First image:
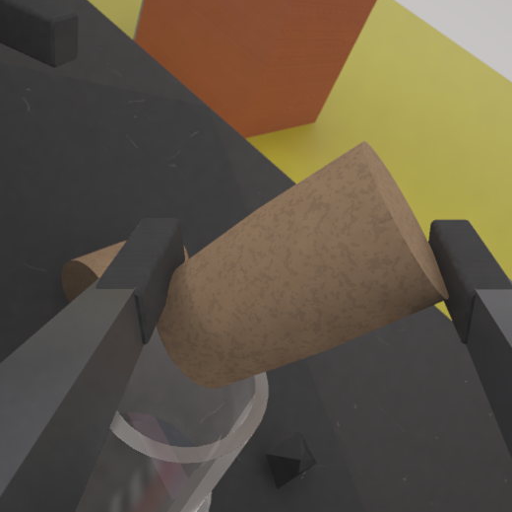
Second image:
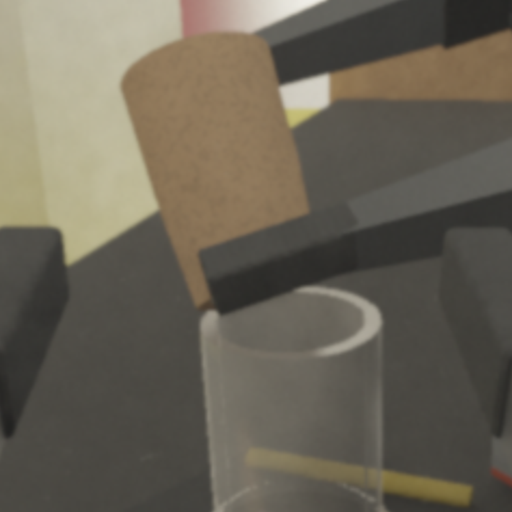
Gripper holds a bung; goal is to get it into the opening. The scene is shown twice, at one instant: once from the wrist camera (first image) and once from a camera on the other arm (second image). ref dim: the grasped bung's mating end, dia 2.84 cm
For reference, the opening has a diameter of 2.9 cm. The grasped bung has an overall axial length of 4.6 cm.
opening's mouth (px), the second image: [290, 319]
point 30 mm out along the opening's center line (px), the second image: [284, 166]
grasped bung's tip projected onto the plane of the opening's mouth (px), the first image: [188, 349]
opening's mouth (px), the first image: [185, 374]
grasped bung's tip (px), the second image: [259, 291]
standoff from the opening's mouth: 7.0 mm
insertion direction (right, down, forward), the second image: [0.04, 0.94, 0.34]
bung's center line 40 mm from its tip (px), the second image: [203, 97]
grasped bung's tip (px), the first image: [198, 328]
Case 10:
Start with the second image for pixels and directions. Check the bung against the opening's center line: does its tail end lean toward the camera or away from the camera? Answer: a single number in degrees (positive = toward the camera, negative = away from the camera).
-30
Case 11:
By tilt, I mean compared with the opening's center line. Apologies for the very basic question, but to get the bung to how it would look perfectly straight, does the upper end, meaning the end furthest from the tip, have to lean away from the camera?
No
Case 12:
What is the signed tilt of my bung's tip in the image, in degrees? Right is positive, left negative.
14°
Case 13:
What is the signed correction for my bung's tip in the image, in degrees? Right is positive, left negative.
-14°
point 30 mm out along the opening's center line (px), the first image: [236, 272]
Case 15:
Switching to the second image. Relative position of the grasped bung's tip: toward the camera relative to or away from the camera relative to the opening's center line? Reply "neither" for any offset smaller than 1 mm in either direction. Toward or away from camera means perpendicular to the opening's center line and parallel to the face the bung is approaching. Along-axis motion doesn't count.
toward
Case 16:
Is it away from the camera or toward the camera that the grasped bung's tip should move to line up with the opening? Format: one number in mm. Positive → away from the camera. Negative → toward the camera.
2.4
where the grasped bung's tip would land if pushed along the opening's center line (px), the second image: [261, 326]
